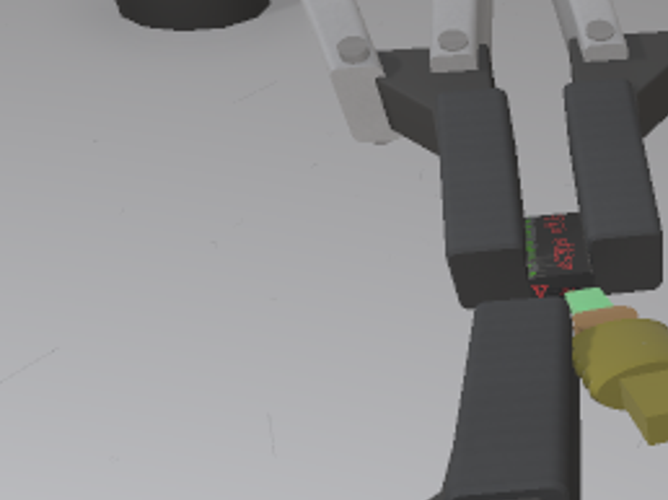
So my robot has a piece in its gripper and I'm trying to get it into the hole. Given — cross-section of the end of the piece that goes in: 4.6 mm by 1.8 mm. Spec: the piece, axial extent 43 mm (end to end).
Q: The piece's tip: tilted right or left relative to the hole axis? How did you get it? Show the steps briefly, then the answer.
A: Tip at [582, 296]
30 mm back along its center line: [644, 375]
If it were straight, that would be at [603, 411]
The difference has a component of 45.7 px right
At about 9.42 px/mm, that's 45.7 / 9.42 = 4.9 mm
Its tail end leans asin(4.9 / 30) = 9° that way, so its tip points left
=> left
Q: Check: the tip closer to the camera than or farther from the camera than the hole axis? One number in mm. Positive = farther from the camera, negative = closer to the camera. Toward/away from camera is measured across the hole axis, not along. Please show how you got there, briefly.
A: Tip at [582, 296], hole at [563, 294]
Gap along the axis ≈ 1.5 mm
Pushed straight in, it lands at [581, 291]
Its miss has a component of 0.8 px closer to the camera
Scale that way ≈ 6.87 px/mm
Offset = 0.8 / 6.87 = 0.1 mm
=> -0.1
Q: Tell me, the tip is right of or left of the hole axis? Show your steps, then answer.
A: Tip at [582, 296], hole at [563, 294]
Gap along the axis ≈ 1.5 mm
Pushed straight in, it lands at [581, 291]
Its miss has a component of 18.6 px right
Scale that way ≈ 7.47 px/mm
Offset = 18.6 / 7.47 = 2.5 mm
=> right
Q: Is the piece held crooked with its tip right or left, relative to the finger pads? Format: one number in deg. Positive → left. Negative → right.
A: 14
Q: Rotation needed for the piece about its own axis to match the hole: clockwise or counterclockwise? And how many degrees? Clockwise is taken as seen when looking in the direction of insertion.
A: 0 degrees
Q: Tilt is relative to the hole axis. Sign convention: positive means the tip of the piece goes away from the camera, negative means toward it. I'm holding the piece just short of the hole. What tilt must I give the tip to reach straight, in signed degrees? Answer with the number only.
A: -6
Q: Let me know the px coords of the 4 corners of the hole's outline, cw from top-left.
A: [544, 289], [580, 285], [582, 299], [546, 303]
